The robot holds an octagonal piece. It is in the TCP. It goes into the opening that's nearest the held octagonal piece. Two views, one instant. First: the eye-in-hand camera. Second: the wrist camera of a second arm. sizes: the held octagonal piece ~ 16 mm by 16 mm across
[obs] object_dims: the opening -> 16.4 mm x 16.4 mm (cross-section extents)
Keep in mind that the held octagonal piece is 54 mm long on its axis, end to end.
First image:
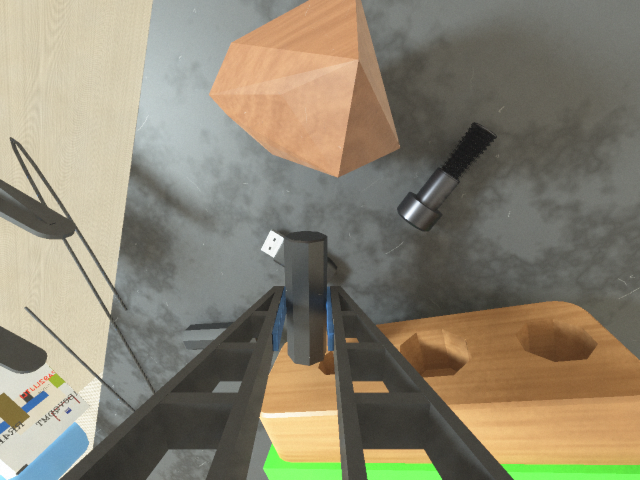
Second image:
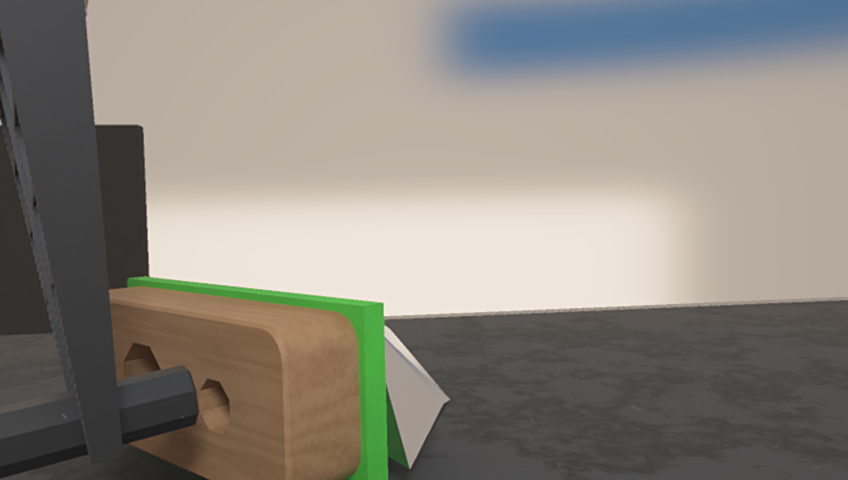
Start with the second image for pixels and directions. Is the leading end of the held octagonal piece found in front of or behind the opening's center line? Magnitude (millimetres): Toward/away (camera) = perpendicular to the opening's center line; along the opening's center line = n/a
in front, 10.2 mm
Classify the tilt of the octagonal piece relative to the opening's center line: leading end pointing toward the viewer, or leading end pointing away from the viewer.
toward
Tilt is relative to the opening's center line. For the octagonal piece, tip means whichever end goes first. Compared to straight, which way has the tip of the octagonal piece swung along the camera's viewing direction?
Toward the camera
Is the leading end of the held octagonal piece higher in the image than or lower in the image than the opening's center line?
higher
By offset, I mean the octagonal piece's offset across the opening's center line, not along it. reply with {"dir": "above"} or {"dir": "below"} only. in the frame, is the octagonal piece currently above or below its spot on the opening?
{"dir": "above"}
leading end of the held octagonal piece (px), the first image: (307, 353)
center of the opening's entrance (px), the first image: (335, 361)
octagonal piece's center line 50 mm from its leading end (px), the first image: (305, 246)
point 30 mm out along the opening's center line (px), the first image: (315, 308)
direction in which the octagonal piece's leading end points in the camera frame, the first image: [0.00, 0.96, 0.29]
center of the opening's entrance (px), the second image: (214, 406)
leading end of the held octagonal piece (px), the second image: (190, 394)
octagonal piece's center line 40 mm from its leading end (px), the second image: (30, 434)
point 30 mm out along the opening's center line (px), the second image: (118, 432)
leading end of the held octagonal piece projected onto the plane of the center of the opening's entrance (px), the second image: (228, 384)
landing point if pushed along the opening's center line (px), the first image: (316, 375)
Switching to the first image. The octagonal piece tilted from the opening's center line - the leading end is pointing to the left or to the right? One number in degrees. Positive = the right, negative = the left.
-18
